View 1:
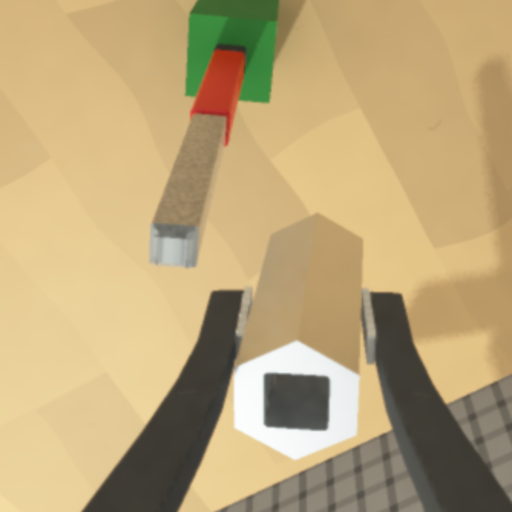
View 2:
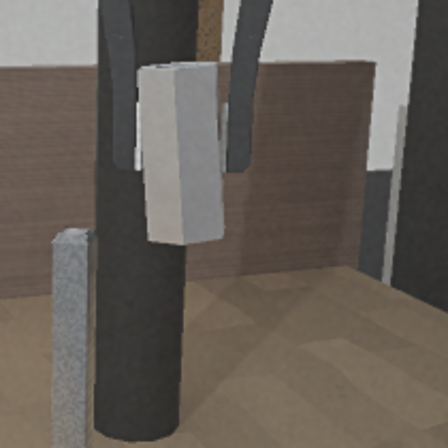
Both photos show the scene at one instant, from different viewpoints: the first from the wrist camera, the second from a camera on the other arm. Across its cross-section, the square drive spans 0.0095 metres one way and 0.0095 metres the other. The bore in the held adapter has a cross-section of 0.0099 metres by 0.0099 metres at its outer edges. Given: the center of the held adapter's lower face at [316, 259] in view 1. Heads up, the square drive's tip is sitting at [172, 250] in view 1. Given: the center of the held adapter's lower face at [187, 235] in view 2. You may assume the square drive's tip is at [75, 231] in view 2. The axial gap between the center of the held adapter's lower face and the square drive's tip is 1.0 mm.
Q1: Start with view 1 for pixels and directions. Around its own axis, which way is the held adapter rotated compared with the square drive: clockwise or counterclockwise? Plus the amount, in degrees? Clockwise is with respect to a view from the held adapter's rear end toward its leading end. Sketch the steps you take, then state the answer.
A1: Across its leading end, its midline runs from [271, 257] to [362, 261]
Matched to the square drive, that would run from [271, 253] to [362, 265]
So it's rolled about 4° counterclockwise
Answer: Counterclockwise, 4 degrees
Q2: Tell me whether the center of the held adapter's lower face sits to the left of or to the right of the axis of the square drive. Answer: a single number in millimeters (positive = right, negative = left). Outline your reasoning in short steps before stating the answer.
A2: Leading end at [316, 259], square drive at [172, 250]
Gap along the axis ≈ 1.0 mm
Pushed straight on, it lands at [316, 256]
Its miss has a component of 143.9 px right
Scale that way ≈ 5.07 px/mm
Offset = 143.9 / 5.07 = 28.4 mm
Answer: 28.4
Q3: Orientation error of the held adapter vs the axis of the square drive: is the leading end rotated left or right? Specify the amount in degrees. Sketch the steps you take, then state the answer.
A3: Leading end at [316, 259]
30 mm back along its center line: [303, 352]
If it were straight, that would be at [321, 354]
The difference has a component of 18.0 px left
At about 6.18 px/mm, that's 18.0 / 6.18 = 2.9 mm
Its rear end leans asin(2.9 / 30) = 6° that way, so its leading end points right
Answer: Right, 6 degrees
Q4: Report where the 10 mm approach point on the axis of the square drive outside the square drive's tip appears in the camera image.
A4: [164, 277]
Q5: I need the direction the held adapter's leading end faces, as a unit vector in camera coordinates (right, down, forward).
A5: [0.06, -0.30, 0.95]
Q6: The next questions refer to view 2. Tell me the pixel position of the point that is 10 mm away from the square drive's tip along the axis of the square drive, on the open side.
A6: [75, 192]
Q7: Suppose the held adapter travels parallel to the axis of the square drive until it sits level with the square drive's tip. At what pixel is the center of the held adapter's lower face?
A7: [186, 239]
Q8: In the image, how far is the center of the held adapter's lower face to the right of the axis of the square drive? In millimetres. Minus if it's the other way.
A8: 28.1
